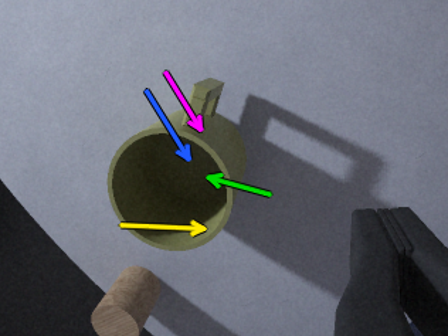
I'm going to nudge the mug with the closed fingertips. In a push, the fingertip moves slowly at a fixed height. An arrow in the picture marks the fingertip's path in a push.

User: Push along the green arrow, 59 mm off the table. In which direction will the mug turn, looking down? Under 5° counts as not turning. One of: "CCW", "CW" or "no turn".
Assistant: no turn
